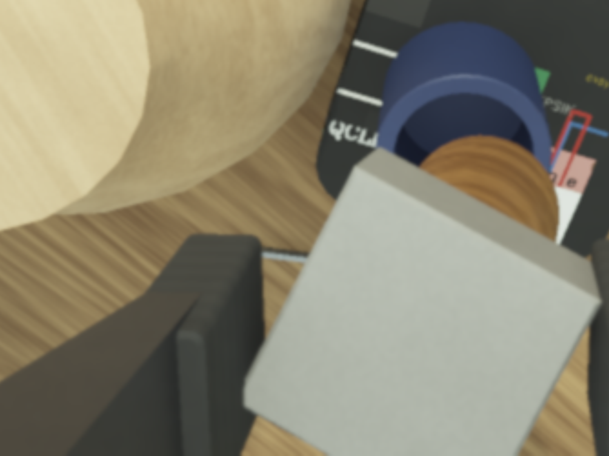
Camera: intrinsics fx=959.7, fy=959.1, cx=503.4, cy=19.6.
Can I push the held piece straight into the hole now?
Not yet. Swing the held piece's tail end 8° to the right and 18° away from the viewer, pivoting on its leading end. Shift the held piece 2.8 mm to the left and 5.7 mm away from the viewer. Then push it straight in.

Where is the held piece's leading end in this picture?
(482, 212)

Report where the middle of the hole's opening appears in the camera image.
(464, 156)

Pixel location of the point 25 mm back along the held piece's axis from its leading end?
(460, 257)

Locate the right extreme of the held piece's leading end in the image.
(559, 210)

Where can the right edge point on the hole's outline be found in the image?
(534, 152)

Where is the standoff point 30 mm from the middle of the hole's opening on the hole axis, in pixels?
(467, 243)

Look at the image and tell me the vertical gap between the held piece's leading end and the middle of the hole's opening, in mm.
29.7

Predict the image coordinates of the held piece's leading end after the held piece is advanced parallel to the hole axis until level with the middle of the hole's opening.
(477, 130)
